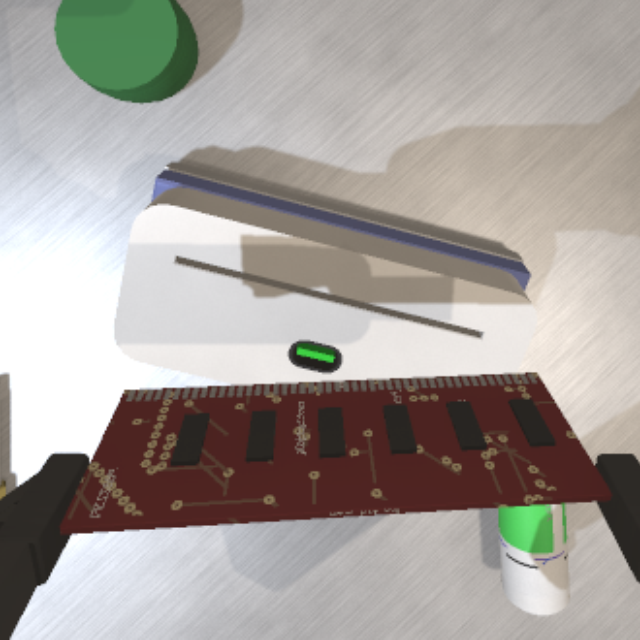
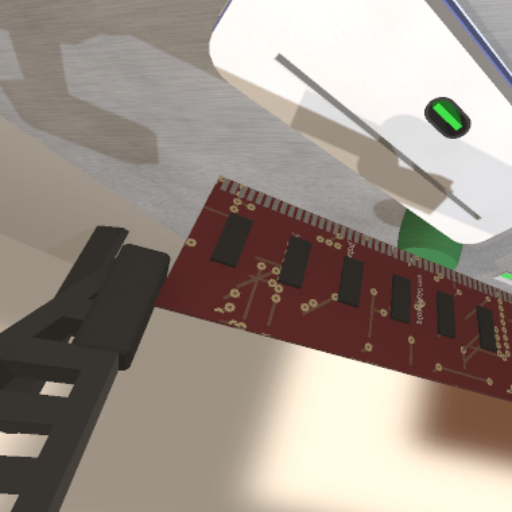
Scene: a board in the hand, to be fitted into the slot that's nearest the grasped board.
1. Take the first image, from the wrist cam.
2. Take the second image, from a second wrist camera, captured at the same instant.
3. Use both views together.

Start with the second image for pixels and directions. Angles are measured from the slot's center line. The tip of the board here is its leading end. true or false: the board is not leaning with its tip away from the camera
false
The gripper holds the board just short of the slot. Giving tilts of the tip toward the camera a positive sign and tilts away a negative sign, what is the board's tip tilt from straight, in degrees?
-3°
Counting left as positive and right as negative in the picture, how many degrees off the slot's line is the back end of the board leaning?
3°
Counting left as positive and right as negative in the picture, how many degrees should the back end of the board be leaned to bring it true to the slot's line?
-3°
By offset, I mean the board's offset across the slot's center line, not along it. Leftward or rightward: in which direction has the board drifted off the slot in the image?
Leftward
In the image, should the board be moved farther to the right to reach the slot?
Yes
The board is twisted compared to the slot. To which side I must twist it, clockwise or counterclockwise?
Clockwise
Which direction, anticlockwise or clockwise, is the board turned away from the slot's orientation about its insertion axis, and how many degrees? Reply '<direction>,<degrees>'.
anticlockwise,15
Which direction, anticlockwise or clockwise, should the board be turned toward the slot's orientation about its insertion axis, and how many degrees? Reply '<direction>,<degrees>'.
clockwise,15
